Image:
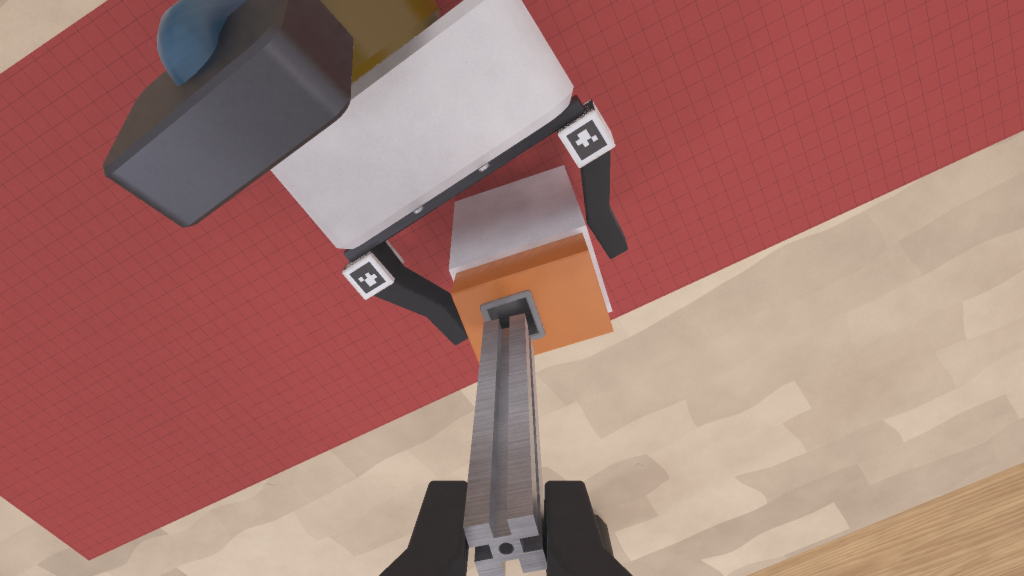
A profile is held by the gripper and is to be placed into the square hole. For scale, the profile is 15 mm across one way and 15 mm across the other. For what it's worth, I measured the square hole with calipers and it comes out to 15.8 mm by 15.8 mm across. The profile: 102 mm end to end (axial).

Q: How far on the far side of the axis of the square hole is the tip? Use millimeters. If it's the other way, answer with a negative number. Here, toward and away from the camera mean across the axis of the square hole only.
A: -2.3
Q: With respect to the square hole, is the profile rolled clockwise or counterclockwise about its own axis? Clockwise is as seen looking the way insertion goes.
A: Clockwise
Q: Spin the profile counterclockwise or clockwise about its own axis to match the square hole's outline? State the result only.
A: Counterclockwise
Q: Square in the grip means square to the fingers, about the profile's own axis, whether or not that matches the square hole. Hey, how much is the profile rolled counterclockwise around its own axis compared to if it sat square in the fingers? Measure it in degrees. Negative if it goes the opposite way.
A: 13
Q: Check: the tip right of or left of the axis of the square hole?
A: Left
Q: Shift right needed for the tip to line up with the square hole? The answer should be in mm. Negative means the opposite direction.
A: 1.4
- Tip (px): (509, 336)
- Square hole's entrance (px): (512, 321)
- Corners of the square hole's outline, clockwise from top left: (486, 310), (525, 297), (538, 333), (500, 345)
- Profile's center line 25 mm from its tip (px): (508, 370)
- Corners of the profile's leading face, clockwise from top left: (483, 322), (524, 313), (533, 349), (493, 358)
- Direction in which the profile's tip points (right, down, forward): [0.00, -0.37, 0.93]
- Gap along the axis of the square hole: 17.6 mm
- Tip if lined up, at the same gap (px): (512, 341)
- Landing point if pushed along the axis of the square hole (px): (509, 316)
